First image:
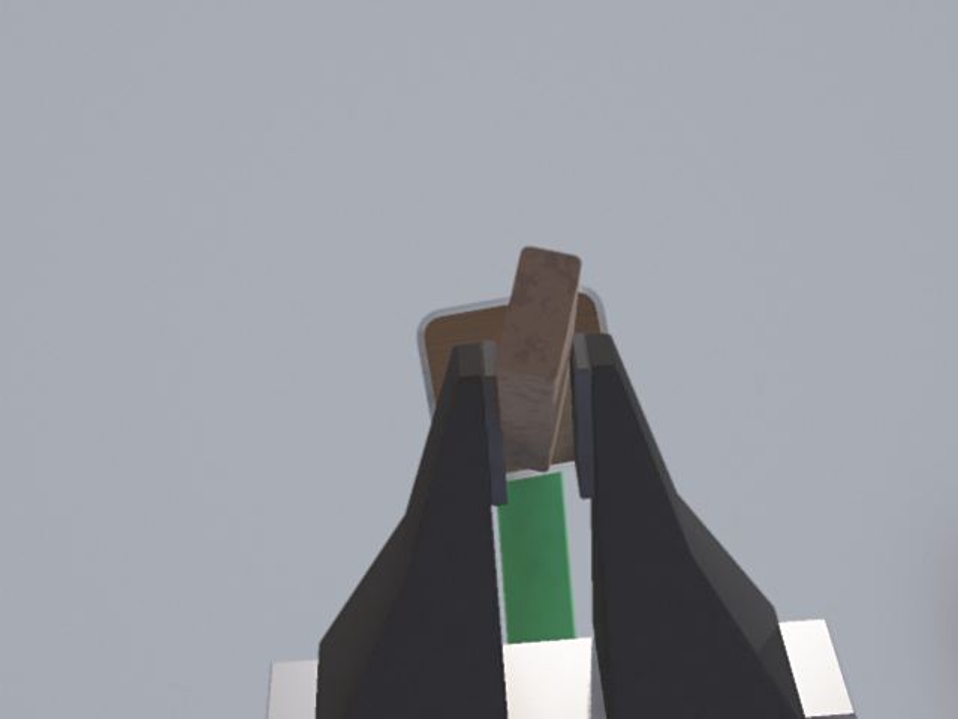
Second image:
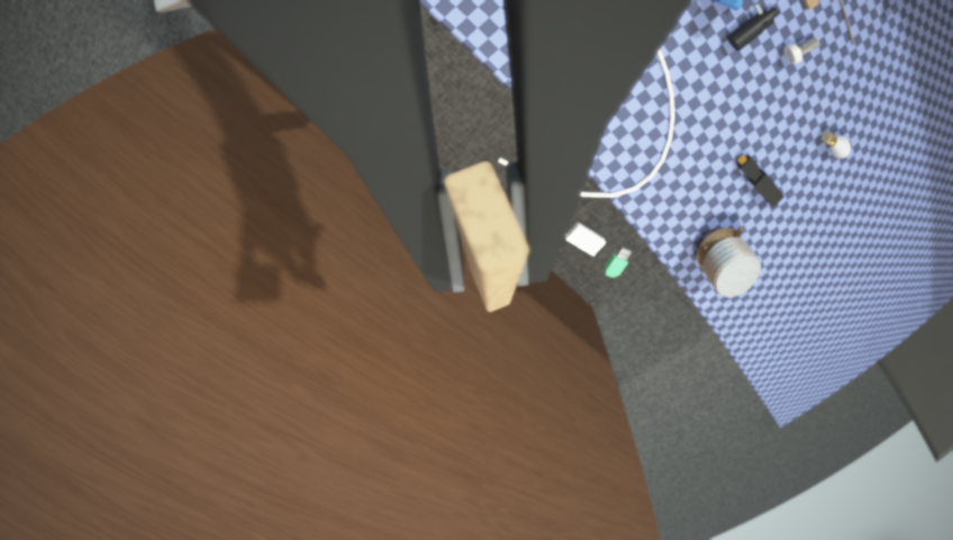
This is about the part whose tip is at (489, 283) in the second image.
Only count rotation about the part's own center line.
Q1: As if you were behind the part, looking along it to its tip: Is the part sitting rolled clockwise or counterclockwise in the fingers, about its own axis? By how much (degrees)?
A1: 17° counterclockwise
